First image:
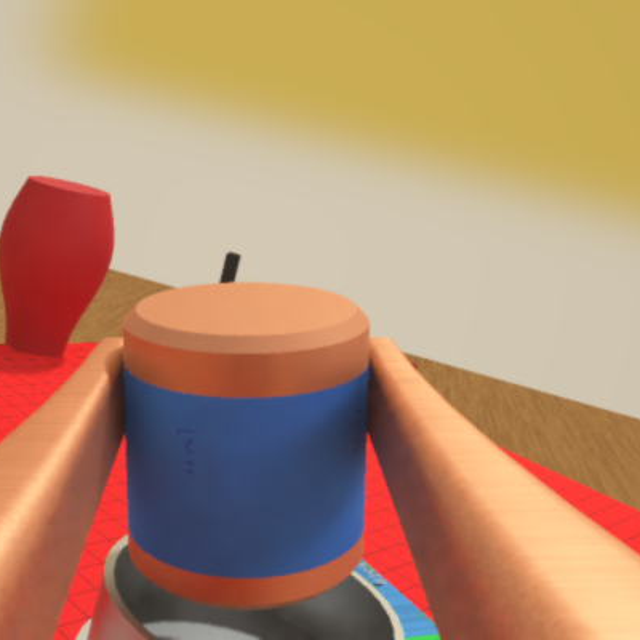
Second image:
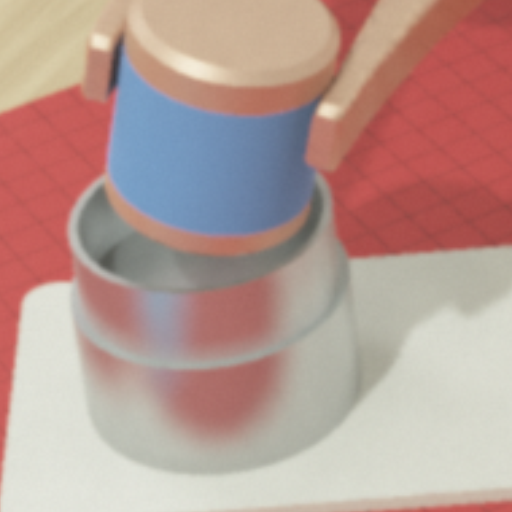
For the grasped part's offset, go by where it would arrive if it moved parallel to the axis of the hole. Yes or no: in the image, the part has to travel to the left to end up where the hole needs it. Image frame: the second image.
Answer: Yes

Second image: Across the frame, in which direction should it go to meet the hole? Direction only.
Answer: left

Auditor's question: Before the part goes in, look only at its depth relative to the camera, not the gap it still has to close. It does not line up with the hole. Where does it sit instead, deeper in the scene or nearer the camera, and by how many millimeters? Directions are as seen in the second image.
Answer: Nearer the camera, 3.6 mm

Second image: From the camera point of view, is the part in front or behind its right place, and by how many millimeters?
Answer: In front, 3.6 mm

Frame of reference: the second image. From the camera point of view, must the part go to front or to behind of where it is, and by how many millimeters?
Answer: To behind, 3.6 mm

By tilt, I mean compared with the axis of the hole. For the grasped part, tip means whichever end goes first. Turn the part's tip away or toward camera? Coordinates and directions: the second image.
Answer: toward

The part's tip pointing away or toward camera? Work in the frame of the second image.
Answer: away

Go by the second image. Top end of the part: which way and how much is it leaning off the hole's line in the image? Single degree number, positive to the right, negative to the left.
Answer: 13.6°

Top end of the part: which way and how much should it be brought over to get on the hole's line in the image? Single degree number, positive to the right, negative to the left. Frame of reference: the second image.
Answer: -13.6°
